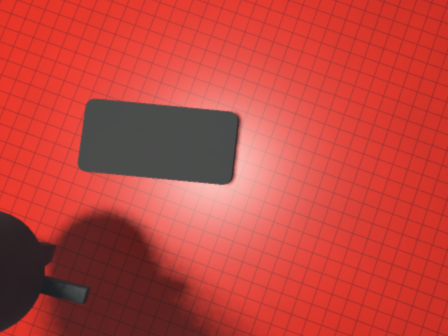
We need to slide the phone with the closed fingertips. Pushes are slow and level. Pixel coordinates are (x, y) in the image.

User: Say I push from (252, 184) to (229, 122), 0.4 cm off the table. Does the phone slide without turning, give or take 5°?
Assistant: No.
